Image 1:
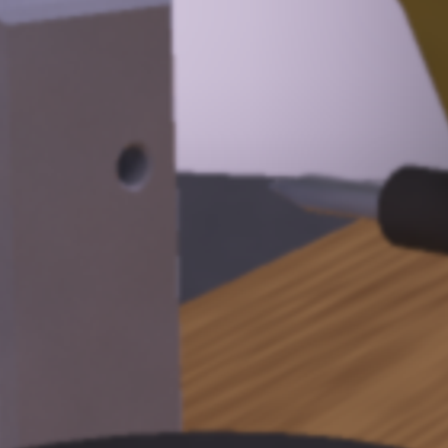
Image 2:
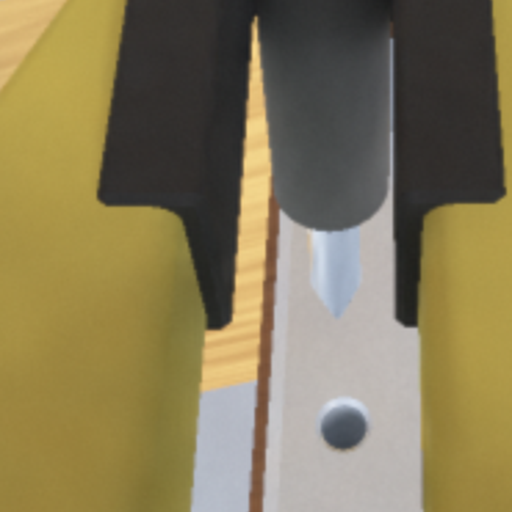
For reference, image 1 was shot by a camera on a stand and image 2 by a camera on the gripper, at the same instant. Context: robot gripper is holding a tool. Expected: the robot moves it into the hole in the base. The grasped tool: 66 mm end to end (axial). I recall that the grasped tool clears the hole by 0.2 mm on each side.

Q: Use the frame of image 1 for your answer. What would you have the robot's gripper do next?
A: It's lined up and straight, so guide it straight in.
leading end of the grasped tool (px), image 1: (271, 185)
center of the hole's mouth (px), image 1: (134, 166)
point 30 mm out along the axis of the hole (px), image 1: (303, 191)
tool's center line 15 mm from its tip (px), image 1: (360, 199)
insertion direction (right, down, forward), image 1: [-0.72, -0.06, 0.69]
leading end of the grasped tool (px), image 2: (337, 315)
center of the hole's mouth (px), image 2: (343, 424)
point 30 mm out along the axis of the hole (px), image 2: (336, 284)
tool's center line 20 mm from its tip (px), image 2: (332, 198)
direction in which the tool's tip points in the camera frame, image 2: [-0.01, 0.70, 0.71]
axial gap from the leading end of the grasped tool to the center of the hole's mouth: 24.5 mm
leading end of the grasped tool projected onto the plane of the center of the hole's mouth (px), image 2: (343, 426)
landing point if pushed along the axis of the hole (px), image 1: (135, 165)
